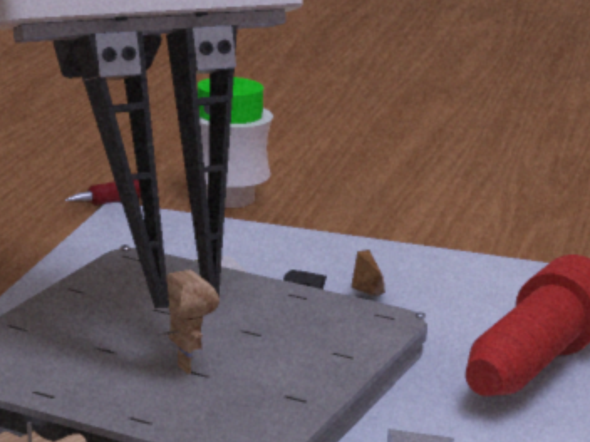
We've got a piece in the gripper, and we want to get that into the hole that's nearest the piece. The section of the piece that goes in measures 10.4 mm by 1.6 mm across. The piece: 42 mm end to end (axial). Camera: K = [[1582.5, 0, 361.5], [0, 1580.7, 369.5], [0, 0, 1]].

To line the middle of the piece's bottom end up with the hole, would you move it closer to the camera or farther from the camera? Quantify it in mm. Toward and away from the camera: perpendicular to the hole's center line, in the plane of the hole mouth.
Closer, 3.6 mm

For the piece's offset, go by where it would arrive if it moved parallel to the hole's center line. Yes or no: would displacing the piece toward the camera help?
Yes

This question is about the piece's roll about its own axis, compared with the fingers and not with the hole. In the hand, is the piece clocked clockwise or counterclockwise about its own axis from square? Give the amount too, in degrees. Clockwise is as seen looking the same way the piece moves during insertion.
Unclear from this view: probably between 2° counterclockwise and 34° counterclockwise. A closer look or another angle would help.

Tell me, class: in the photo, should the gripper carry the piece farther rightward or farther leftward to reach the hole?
It should carry it farther rightward.

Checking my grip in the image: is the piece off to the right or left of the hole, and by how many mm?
Left, 6.1 mm

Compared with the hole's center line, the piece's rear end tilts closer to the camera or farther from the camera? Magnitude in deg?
0°

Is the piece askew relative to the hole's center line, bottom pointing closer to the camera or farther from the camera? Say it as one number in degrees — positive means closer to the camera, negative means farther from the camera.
0

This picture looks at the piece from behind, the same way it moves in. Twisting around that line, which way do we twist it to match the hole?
Counterclockwise.

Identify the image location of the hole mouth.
[198, 374]

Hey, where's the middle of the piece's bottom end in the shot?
[184, 369]

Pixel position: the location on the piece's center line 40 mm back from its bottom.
[187, 282]

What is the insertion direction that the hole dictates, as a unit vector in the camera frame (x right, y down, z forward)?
[-0.06, 0.90, 0.44]

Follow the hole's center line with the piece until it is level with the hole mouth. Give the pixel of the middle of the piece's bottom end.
[184, 370]

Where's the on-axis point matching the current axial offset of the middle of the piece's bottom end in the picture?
[198, 373]

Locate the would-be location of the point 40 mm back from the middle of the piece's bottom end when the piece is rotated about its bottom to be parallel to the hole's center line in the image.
[185, 282]
